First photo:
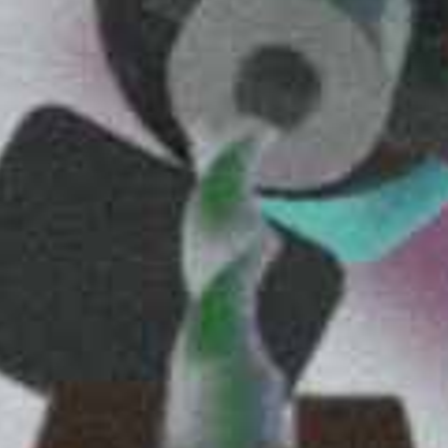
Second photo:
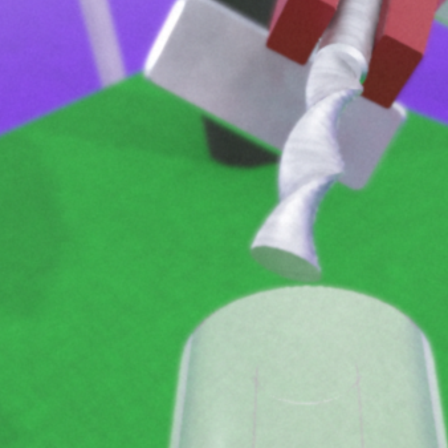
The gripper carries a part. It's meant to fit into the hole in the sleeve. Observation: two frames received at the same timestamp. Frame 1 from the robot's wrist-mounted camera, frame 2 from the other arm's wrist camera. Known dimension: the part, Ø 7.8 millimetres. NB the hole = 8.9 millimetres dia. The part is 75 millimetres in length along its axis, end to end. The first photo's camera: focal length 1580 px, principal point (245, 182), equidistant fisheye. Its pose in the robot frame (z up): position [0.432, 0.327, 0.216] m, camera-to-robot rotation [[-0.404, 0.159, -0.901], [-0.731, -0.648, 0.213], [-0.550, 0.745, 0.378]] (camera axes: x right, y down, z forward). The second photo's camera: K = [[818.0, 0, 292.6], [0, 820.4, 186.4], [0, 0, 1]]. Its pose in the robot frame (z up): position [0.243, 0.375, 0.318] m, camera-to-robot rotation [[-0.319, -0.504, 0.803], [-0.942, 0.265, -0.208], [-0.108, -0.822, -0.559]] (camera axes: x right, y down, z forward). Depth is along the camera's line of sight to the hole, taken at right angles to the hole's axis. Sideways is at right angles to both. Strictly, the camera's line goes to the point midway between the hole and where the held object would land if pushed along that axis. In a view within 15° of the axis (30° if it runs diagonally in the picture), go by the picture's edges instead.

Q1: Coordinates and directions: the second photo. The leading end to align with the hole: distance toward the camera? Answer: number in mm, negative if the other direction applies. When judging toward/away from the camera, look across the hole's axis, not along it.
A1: 1
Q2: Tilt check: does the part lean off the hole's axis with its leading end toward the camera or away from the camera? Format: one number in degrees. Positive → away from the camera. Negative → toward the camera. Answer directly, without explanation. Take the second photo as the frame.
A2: -4
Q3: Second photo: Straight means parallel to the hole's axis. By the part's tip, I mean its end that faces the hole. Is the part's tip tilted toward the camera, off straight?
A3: Yes.
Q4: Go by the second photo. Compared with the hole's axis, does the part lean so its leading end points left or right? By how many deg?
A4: Left, 10°
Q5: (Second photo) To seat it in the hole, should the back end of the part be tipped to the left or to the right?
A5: left
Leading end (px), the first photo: (234, 132)
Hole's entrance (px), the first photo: (277, 90)
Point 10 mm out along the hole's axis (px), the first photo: (257, 132)
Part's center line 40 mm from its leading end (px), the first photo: (227, 388)
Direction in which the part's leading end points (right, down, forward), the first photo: [0.01, -0.46, 0.89]
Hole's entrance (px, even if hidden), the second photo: (307, 368)
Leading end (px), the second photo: (285, 264)
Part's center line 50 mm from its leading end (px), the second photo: (346, 44)
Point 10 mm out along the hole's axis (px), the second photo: (305, 283)
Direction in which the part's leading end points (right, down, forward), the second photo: [-0.17, 0.58, -0.80]
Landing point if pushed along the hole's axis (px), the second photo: (284, 372)
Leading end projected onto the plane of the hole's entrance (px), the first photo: (262, 75)
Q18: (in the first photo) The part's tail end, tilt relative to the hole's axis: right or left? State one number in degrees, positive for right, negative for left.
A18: 10
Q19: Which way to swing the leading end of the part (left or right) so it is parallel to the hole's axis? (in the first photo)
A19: Right
